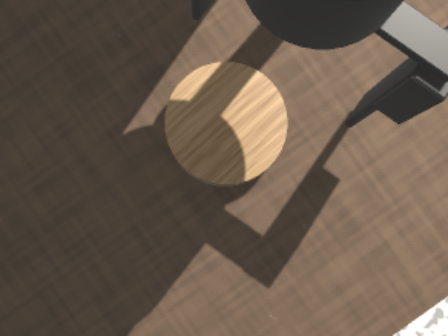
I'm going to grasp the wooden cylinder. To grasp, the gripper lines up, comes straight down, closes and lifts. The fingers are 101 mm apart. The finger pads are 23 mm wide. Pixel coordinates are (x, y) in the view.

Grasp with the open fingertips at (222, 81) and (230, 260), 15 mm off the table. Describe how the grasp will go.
A finger hits the wooden cylinder on the way in.
